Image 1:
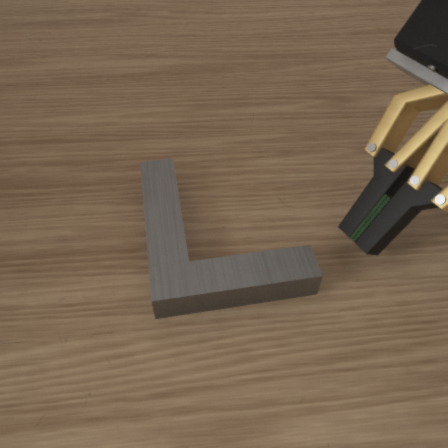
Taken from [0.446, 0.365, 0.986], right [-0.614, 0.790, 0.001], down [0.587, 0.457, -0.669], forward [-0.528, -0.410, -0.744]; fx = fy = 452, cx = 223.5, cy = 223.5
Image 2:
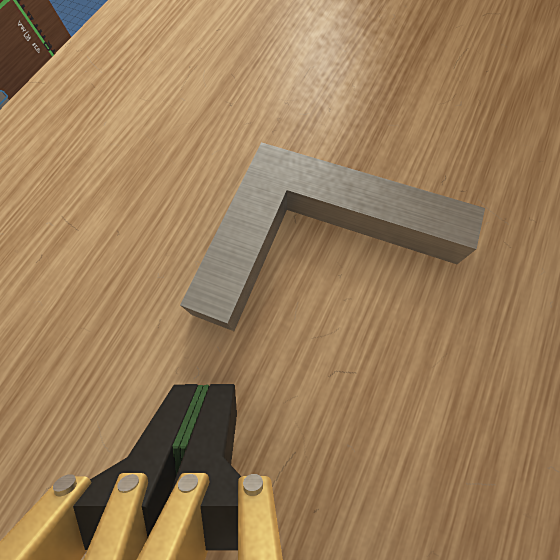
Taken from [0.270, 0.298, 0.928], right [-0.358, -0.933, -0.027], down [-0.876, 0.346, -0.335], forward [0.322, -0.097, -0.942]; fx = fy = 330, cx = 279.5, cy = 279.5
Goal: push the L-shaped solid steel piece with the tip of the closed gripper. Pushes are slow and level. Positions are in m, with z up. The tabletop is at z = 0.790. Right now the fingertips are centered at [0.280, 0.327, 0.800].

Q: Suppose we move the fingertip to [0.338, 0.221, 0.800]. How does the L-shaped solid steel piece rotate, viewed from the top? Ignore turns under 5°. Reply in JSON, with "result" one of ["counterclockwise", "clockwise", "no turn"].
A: {"result": "counterclockwise"}

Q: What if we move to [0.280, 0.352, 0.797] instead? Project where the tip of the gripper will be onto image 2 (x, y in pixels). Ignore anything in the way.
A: [139, 425]

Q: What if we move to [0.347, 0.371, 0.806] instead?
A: [48, 275]
